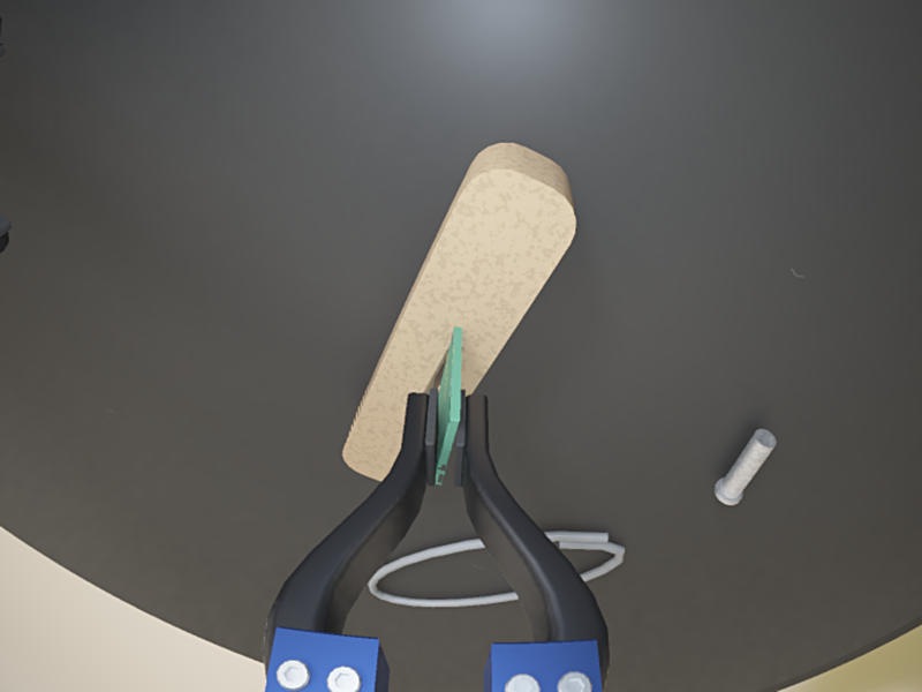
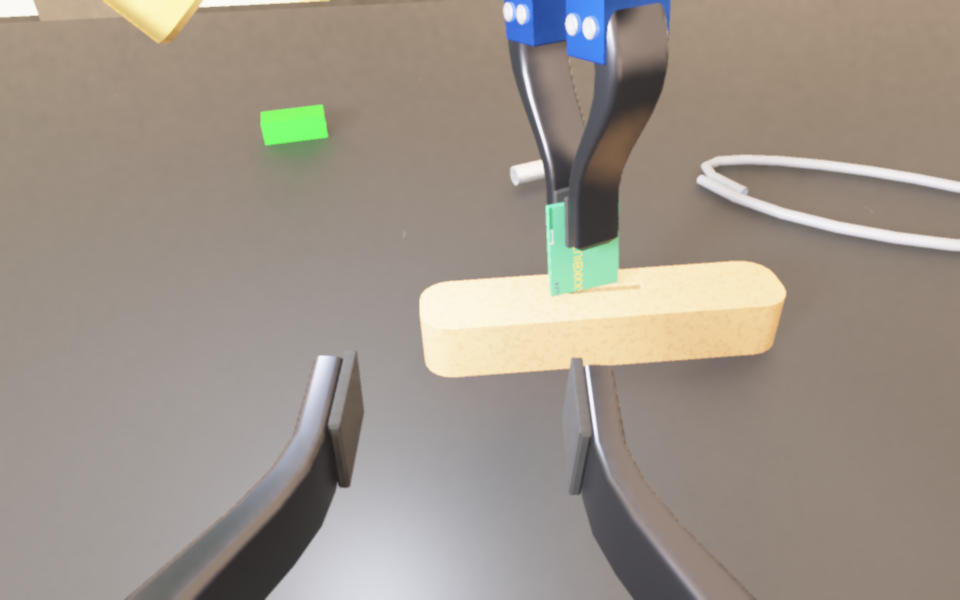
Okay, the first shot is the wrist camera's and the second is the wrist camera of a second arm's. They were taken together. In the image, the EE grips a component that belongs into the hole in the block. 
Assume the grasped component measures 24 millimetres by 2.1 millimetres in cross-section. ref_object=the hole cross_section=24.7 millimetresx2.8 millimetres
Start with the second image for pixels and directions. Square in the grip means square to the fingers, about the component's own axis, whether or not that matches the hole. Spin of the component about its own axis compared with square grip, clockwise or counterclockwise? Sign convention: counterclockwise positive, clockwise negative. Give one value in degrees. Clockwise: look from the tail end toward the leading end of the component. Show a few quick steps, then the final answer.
Across its leading end, its midline runs from (550, 295) to (616, 281)
Square in the fingers, that would run from (553, 298) to (613, 278)
So it's rolled about 9° clockwise
Answer: -9
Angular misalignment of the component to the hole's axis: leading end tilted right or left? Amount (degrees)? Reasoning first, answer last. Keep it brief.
Leading end at (583, 288)
10 mm back along its center line: (583, 262)
If it were straight, that would be at (585, 263)
The difference has a component of 1.8 px left
At about 3.07 px/mm, that's 1.8 / 3.07 = 0.6 mm
Its tail end leans asin(0.6 / 10) = 3° that way, so its leading end points right
Answer: right, 3°
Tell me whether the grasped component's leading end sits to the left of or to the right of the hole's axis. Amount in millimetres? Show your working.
Leading end at (583, 288), hole at (604, 288)
Gap along the axis ≈ 0.3 mm
Pushed straight in, it lands at (583, 289)
Its miss has a component of 20.8 px left
Scale that way ≈ 3.01 px/mm
Offset = 20.8 / 3.01 = 6.9 mm
Answer: left, 6.9 mm
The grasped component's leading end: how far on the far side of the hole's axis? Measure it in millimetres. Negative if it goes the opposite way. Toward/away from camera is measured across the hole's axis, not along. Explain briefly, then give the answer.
The second image: leading end at (583, 288), hole at (604, 288)
The first image: leading end at (449, 361), hole at (439, 376)
Let g be the gap along the axis, d the offset away from the second image's camera, and s the offset to the right in the second image
s ≈ -6.9 mm
In the second image it looks -0.7 mm out along the axis: 0.82 g + 0.57 d + 0.01 s = -0.7
In the first image it looks 1.7 mm across the axis (right is positive): 0.9 d - 0.44 s = 1.7
Solving: g = 0.3 mm, d = -1.5 mm
Answer: -1.5
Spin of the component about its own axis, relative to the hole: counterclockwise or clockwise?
counterclockwise
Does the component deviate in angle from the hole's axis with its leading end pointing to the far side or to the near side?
near side
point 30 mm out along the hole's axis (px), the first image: (420, 461)
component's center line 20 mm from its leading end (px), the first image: (447, 415)
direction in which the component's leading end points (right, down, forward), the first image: [0.02, -0.64, 0.77]
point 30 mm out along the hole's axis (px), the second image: (610, 209)
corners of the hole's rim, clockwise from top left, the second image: (567, 288), (640, 283), (642, 287), (569, 293)
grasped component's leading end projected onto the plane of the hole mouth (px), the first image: (450, 360)
